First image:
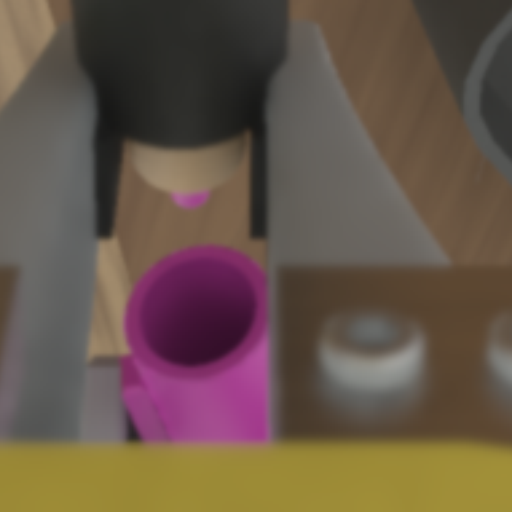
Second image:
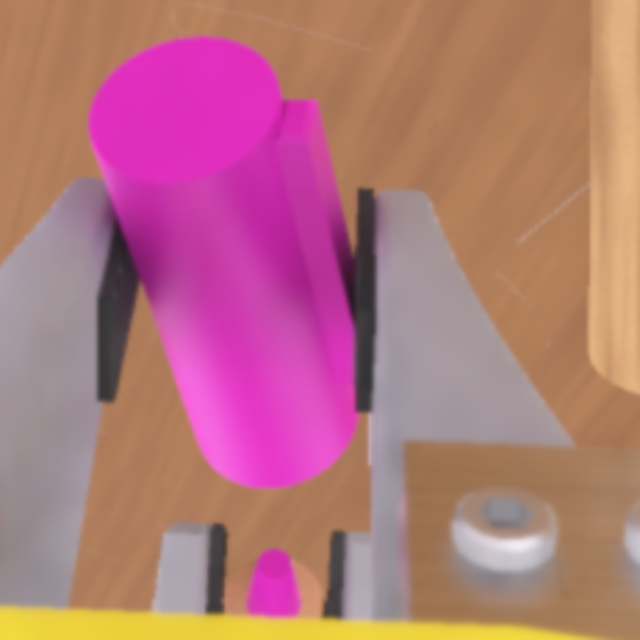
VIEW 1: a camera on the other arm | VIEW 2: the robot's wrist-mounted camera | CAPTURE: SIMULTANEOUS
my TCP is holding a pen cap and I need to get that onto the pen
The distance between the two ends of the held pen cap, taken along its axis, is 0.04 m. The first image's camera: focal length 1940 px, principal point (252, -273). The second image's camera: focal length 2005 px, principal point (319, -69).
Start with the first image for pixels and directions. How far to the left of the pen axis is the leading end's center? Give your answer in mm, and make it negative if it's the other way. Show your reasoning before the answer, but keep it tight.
Leading end at (197, 310), pen at (190, 191)
Gap along the axis ≈ 21.9 mm
Pushed straight on, it lands at (190, 176)
Its miss has a component of 1.4 px to the right
Scale that way ≈ 11.82 px/mm
Offset = 1.4 / 11.82 = 0.1 mm
=> -0.1
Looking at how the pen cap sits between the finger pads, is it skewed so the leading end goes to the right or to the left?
left
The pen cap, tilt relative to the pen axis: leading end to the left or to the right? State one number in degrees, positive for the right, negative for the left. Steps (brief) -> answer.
Leading end at (197, 310)
20 mm back along its center line: (239, 414)
If it were straight, that would be at (203, 415)
The difference has a component of 36.5 px to the right
At about 10.04 px/mm, that's 36.5 / 10.04 = 3.6 mm
Its rear end leans asin(3.6 / 20) = 10° that way, so its leading end points to the left
=> -10
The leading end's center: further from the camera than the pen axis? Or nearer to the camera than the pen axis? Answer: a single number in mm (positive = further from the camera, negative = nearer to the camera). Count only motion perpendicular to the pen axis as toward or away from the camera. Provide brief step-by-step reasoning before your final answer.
The first image: leading end at (197, 310), pen at (190, 191)
The second image: leading end at (277, 417), pen at (274, 564)
Let g be the gap along the axis, d the offset away from the first image's camera, and s the offset to the right in the first image
s ≈ 0.1 mm
In the first image it looks 10.8 mm out along the axis: 0.55 g - 0.84 d = 10.8
In the second image it looks 12.2 mm out along the axis: 0.49 g + 0.86 d + 0.1 s = 12.2
Solving: g = 22.1 mm, d = 1.6 mm
=> 1.6
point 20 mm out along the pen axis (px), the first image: (196, 314)
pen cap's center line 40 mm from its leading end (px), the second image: (184, 108)
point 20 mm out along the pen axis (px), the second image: (276, 444)
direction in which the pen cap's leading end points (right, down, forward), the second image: [0.16, 0.73, 0.67]
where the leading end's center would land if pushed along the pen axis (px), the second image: (275, 549)
